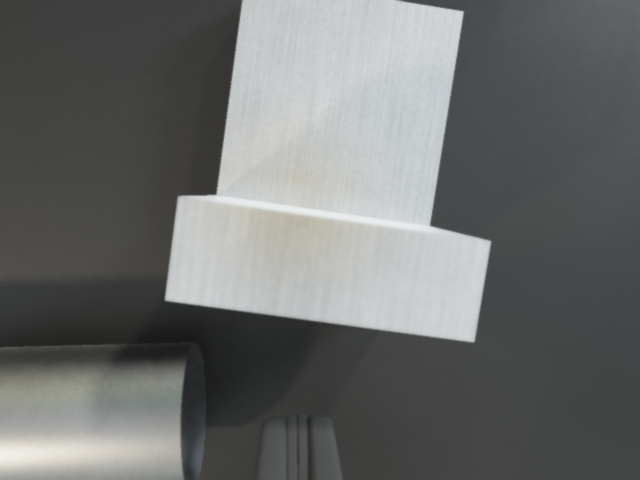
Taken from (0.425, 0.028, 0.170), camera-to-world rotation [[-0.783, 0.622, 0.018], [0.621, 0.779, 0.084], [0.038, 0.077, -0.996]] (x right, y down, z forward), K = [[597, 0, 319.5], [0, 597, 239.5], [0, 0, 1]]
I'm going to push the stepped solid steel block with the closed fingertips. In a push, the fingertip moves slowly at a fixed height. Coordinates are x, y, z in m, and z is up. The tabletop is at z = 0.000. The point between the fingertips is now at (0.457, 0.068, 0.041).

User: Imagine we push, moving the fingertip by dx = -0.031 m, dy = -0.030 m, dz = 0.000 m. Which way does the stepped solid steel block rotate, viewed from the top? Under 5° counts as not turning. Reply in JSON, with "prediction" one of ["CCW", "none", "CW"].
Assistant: {"prediction": "none"}

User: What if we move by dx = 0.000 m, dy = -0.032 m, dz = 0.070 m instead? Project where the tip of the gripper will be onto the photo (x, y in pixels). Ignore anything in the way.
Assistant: (99, 460)

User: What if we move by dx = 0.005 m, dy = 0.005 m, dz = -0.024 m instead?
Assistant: (295, 417)

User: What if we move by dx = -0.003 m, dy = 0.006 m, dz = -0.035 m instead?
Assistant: (318, 389)

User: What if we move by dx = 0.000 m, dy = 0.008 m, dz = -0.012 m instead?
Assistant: (317, 433)
